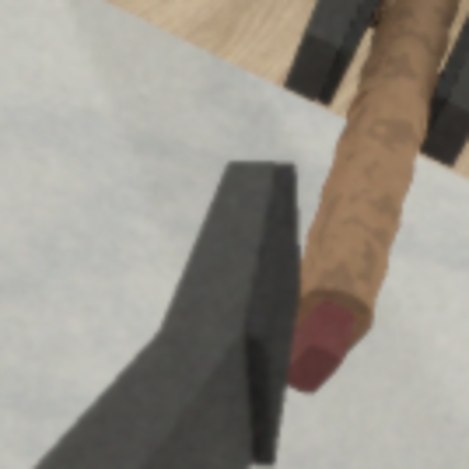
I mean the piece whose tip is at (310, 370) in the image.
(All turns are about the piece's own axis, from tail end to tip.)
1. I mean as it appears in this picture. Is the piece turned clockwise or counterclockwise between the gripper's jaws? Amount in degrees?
clockwise, 10°

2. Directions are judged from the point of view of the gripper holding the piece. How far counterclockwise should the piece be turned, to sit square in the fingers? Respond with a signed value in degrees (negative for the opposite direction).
-10

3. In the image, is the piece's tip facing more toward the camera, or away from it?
toward
